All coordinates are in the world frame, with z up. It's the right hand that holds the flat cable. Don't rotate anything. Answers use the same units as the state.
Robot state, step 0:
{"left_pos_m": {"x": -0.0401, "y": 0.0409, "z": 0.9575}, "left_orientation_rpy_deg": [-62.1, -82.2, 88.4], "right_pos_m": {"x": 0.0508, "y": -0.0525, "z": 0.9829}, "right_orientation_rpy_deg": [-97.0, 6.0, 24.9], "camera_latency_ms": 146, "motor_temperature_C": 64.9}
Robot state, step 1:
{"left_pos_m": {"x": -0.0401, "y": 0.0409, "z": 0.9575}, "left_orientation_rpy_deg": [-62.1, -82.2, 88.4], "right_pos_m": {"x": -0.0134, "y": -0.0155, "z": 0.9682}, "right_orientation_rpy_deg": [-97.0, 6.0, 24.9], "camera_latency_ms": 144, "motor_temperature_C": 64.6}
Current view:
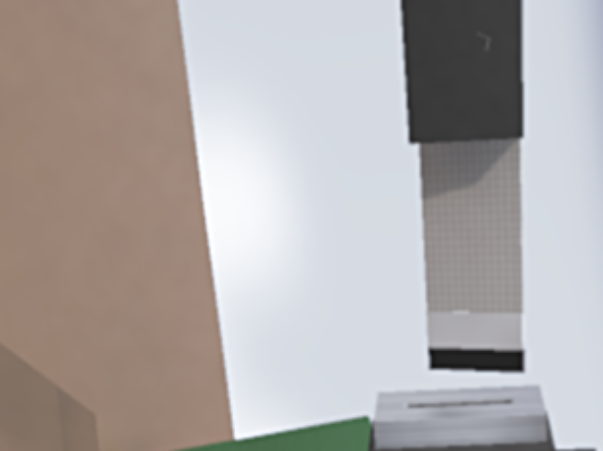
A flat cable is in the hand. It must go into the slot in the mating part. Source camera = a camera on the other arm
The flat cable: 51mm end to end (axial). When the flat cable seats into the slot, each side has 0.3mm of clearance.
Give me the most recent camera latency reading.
144 ms
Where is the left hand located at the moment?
{"x": -0.0401, "y": 0.0409, "z": 0.9575}
